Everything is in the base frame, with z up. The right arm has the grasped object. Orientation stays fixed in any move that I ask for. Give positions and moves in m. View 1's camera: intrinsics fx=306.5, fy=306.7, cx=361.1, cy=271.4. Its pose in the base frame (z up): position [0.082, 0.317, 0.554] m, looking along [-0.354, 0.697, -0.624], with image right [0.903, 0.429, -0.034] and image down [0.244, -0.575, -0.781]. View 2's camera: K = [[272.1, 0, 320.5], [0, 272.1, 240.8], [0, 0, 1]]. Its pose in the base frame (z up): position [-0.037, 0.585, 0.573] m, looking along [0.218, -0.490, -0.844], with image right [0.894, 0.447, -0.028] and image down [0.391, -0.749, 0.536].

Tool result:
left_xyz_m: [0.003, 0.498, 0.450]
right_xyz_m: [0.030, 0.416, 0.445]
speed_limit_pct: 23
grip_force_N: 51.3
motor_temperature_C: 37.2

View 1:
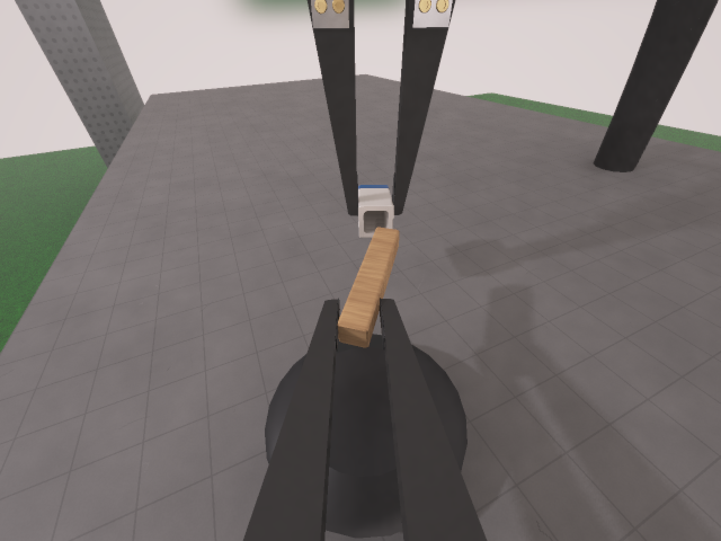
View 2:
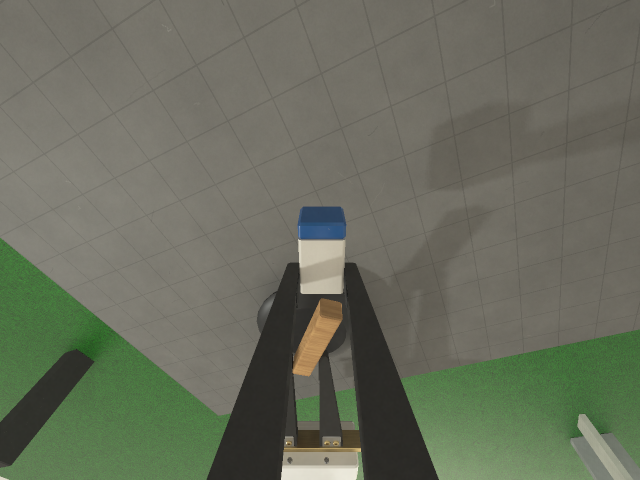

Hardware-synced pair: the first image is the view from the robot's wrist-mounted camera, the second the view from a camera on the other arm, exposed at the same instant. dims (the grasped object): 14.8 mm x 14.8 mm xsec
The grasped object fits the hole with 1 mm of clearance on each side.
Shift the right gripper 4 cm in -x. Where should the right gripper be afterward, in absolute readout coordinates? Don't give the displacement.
[-0.010, 0.416, 0.445]
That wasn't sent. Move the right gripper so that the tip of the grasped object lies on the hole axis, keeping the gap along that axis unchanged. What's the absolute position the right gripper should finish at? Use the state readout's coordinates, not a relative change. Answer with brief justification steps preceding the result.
Now at [0.030, 0.416, 0.445]
Move by [-0.006, -0.003, 0.001]
x: 0.030 - 0.006 = 0.024
y: 0.416 - 0.003 = 0.413
z: 0.445 + 0.001 = 0.446
=> [0.024, 0.413, 0.446]
